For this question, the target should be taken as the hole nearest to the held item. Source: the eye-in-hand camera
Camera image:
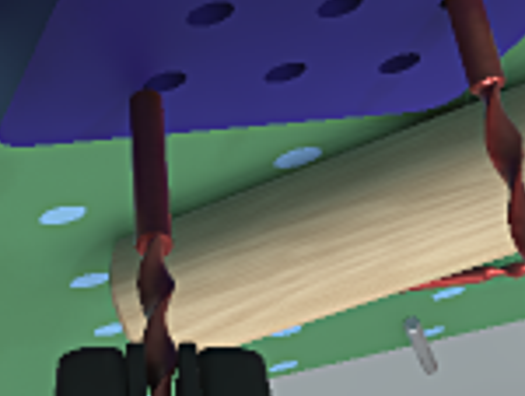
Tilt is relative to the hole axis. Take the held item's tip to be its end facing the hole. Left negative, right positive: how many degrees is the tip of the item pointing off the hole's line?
6°

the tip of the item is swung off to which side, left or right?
right

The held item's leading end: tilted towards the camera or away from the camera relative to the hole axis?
away

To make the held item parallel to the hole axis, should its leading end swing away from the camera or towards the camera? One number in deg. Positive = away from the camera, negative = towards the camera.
-30

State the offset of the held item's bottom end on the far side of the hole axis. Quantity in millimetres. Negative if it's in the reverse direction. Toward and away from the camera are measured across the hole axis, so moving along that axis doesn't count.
1.3

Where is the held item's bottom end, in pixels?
x=145, y=100

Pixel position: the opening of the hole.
x=164, y=82

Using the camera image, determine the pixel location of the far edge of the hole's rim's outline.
x=166, y=91

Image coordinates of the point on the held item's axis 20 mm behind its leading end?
x=153, y=232

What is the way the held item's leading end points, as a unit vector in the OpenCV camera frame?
[0.00, -0.77, 0.64]

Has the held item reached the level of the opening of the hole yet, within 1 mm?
yes

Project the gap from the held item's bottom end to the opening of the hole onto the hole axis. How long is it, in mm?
0.9 mm

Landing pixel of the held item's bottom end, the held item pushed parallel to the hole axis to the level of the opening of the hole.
x=144, y=93

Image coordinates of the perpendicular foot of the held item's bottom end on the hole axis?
x=166, y=89
